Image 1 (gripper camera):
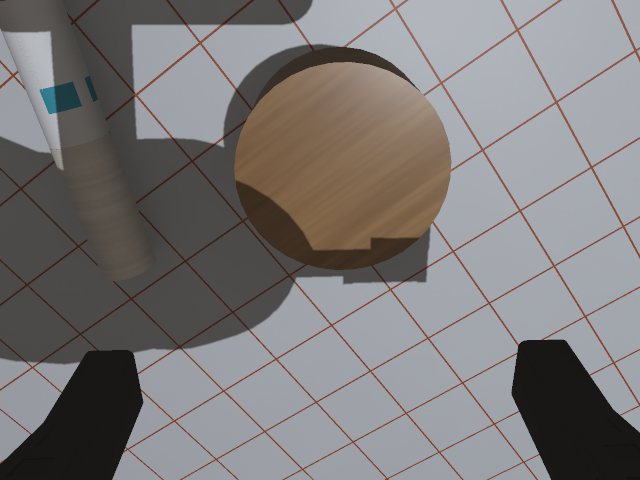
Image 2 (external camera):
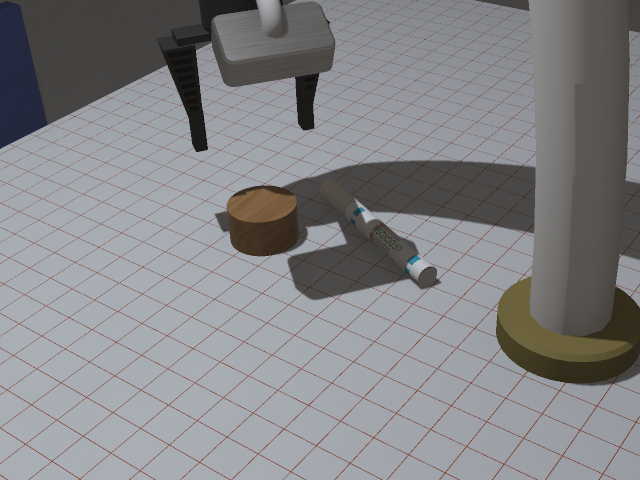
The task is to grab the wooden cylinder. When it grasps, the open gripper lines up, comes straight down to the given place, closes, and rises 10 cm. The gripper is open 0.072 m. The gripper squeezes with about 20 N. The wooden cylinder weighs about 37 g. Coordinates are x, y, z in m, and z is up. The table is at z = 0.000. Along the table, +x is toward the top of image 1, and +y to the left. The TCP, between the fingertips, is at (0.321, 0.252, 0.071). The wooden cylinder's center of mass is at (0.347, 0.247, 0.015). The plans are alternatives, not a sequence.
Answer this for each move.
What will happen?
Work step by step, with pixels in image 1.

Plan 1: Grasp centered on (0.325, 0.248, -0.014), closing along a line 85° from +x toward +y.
Open fingertips: (223, 187) and (443, 203)
Their height above the table: -0.014 m
Way in: a finger hits the table at (477, 237).
Answer: A finger hits the table on the way in.

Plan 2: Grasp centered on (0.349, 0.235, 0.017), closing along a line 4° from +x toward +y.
Open fingertips: (383, 0) and (389, 273)
Their height above the table: 0.017 m
Way in: clear.
The fingers overlap it by 0.012 m from their tips.
Width at the pads: 0.049 m
Once gripped, the pads press on it about 15° from head-on.
Weight: about 37 g
Center of mass: (340, 156), 0.012 m horizontally from the middle of where it's gripped
The pads can hold that.
Answer: It's held firmly, and lifts cleanly.

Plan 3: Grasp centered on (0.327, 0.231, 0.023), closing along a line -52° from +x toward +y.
Open fingertips: (296, 307) and (520, 155)
Their height above the table: 0.023 m
Way in: clear.
The fingers overlap it by 0.007 m from their tips.
They meet a corner or a slope.
That's too steep for friction to hold.
Answer: It slips out as the fingers close.

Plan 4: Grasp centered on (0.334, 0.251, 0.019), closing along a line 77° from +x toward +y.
Open fingertips: (189, 175) and (451, 232)
Their height above the table: 0.019 m
Way in: clear.
The fingers overlap it by 0.011 m from their tips.
Width at the pads: 0.048 m
Once gripped, the pads press on it about 15° from head-on.
Weight: about 37 g
Center of mass: (340, 156), 0.013 m horizontally from the middle of where it's gripped
The pads can hold that.
Answer: It's held firmly, and lifts cleanly.

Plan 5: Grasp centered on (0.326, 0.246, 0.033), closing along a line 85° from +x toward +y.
Open fingertips: (200, 247) and (485, 268)
Their height above the table: 0.033 m
Way in: clear.
Between the pads: nothing. They close 0.003 m short of it.
Answer: The fingers miss it, and close on air.
